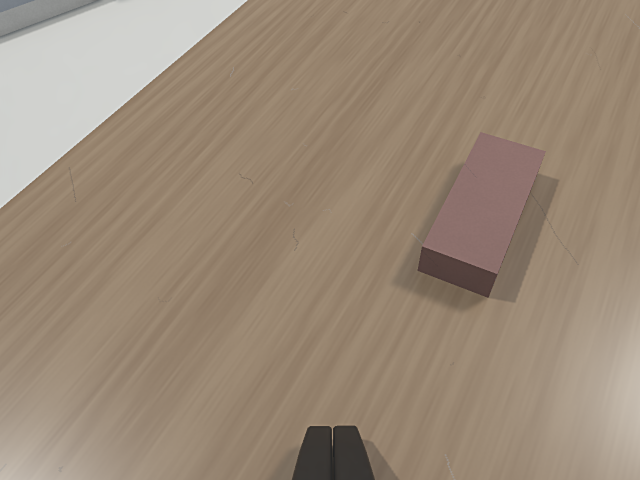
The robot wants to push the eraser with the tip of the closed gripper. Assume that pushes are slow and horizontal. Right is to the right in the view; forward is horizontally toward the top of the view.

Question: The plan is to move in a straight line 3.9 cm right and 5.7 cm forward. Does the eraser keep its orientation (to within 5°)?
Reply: Yes.
